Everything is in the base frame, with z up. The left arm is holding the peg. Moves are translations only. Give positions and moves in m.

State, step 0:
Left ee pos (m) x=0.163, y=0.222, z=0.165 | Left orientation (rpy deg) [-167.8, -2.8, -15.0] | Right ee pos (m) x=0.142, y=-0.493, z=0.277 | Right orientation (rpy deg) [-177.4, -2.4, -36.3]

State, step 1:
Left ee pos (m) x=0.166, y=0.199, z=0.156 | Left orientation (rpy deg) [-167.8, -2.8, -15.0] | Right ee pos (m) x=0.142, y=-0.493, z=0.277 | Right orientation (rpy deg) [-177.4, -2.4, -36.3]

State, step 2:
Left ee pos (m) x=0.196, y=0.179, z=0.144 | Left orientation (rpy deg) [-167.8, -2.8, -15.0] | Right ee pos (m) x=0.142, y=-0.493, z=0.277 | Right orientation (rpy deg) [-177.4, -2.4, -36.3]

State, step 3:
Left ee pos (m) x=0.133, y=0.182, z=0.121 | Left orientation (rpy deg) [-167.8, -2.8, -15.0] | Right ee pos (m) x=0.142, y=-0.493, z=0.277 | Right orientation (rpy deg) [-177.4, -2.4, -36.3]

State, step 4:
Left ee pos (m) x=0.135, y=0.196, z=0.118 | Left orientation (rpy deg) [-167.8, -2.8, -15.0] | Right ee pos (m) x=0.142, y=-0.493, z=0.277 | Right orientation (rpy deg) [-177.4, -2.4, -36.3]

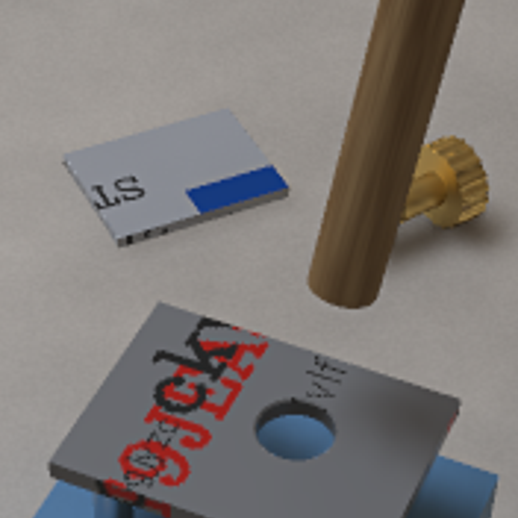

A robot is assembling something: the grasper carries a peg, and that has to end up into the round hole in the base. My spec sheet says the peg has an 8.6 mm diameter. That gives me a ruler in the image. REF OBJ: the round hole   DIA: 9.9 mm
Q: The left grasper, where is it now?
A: x=0.135, y=0.196, z=0.118
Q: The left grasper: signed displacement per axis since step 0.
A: x=-0.028, y=-0.026, z=-0.047
